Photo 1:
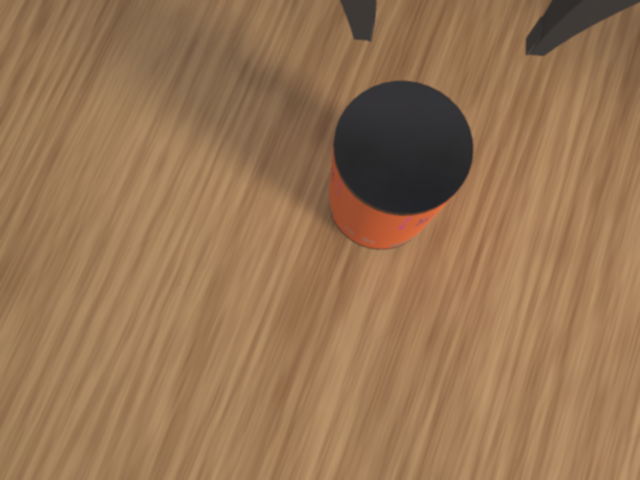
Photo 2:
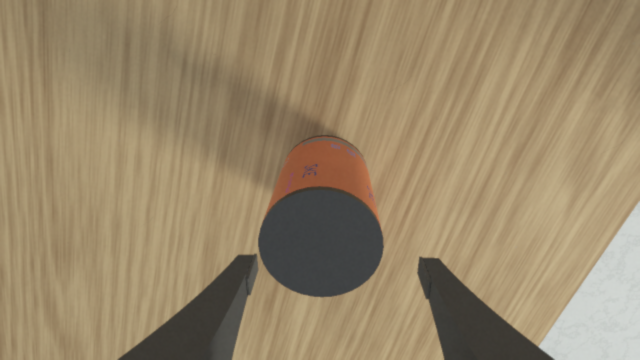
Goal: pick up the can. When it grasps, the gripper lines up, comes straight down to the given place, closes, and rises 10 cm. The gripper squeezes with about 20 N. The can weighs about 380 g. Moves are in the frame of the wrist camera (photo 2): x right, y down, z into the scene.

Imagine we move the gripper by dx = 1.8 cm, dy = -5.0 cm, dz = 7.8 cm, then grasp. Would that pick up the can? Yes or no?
No
